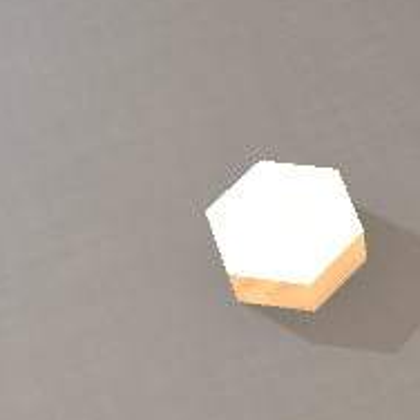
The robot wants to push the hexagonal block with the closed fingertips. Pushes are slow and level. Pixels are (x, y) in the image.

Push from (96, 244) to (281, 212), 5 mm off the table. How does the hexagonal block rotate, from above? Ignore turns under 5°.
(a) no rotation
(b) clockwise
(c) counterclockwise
b
